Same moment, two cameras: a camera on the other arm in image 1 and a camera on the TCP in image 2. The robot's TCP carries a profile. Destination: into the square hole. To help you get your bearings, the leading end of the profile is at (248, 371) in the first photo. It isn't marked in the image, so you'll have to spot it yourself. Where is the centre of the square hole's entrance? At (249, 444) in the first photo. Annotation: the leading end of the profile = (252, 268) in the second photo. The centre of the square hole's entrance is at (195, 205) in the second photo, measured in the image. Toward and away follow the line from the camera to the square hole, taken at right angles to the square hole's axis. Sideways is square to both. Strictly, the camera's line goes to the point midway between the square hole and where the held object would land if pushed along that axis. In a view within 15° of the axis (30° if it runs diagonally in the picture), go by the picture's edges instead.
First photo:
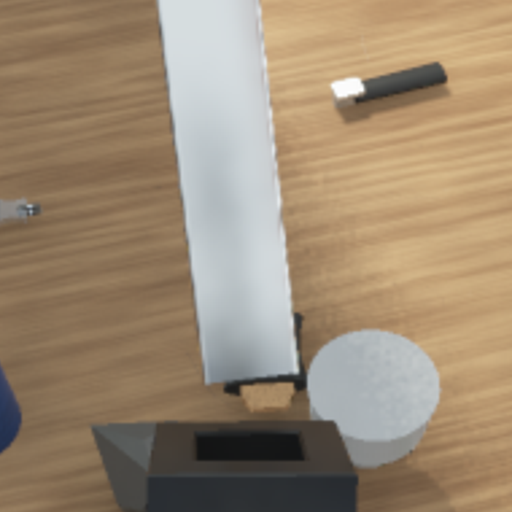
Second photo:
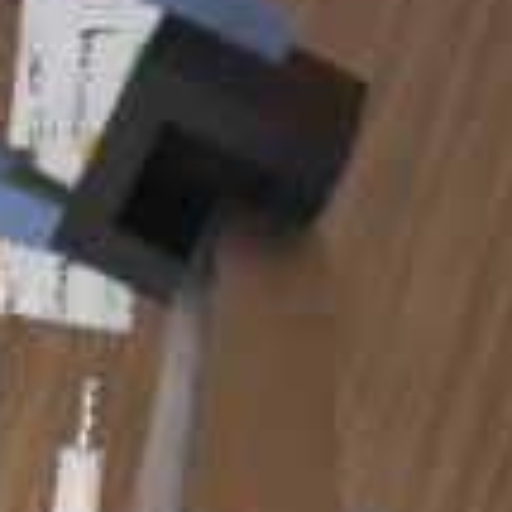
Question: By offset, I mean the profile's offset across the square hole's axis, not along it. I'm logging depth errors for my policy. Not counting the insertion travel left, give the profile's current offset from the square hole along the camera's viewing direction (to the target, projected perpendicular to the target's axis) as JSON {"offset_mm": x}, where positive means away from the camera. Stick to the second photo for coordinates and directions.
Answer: {"offset_mm": 1.2}

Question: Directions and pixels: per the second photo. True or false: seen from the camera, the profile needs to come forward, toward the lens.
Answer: True

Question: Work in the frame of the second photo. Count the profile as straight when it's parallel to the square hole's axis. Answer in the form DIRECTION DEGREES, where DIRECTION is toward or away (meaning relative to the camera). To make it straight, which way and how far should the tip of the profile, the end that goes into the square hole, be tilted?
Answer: toward 6

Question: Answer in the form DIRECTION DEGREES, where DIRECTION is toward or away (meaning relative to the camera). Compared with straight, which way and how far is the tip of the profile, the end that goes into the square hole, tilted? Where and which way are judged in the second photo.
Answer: away 6

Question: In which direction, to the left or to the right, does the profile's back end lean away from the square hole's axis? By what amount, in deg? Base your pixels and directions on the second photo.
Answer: Right, 4 degrees

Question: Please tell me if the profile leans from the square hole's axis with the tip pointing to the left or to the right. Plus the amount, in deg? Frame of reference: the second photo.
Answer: Left, 4 degrees
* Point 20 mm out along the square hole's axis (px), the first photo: (249, 315)
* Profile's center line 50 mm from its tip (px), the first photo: (211, 44)
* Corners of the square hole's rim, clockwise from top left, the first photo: (197, 431), (297, 430), (305, 459), (195, 460)
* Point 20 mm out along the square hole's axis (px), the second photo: (169, 264)
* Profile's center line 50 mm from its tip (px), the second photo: (240, 422)
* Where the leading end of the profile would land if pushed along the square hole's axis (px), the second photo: (261, 240)
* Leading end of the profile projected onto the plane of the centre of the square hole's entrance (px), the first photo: (248, 428)

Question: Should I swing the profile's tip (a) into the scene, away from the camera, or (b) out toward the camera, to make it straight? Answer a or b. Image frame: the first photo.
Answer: a

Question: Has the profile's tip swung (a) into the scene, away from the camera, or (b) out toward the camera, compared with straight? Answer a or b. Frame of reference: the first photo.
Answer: b
